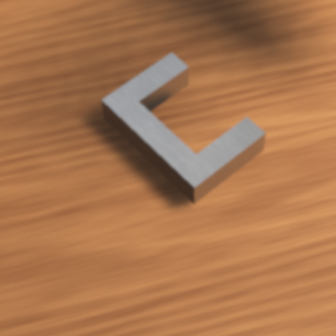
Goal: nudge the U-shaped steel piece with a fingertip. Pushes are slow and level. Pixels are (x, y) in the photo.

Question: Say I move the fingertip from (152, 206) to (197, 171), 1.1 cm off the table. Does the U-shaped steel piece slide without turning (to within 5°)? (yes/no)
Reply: no
